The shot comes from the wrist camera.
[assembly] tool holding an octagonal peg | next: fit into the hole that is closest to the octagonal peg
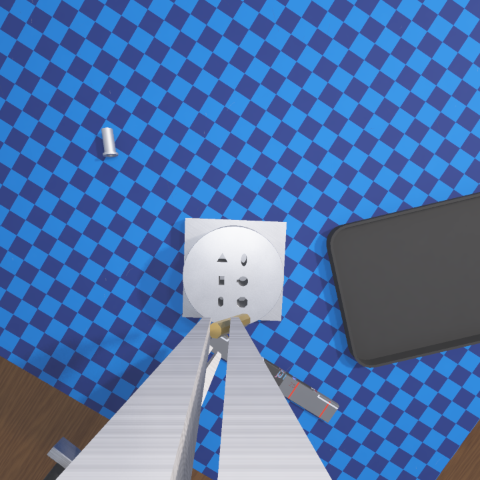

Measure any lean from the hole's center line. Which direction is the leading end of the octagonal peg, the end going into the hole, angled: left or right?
right
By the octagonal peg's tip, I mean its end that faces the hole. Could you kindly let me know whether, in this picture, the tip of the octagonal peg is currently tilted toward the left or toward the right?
The tip is tilted toward the right.
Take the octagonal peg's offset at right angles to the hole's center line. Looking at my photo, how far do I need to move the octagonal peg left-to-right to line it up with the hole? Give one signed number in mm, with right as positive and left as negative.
-1 mm
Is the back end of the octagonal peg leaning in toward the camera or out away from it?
toward
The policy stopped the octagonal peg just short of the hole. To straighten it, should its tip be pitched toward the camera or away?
Its tip should be pitched toward the camera.
